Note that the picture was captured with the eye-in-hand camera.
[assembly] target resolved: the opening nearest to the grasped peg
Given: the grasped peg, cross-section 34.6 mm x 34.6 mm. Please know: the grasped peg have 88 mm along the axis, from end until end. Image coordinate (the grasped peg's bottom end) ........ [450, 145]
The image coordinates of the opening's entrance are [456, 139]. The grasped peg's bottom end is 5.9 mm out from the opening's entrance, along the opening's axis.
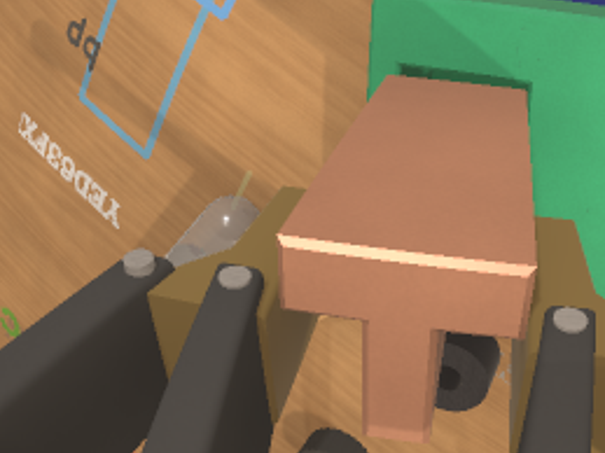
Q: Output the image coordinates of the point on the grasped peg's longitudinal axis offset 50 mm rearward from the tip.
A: [427, 236]

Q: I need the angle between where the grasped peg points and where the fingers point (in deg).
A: 6°

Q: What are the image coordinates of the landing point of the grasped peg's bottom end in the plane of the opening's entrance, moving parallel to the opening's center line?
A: [456, 139]

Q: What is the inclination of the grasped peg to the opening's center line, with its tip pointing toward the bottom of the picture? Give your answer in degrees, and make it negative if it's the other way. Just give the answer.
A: -3

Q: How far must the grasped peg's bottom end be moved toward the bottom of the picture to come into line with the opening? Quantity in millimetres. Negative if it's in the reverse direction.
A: 0.0

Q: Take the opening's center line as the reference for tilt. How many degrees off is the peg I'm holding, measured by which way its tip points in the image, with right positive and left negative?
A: -12°

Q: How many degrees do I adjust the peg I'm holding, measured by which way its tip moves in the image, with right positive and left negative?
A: 12°
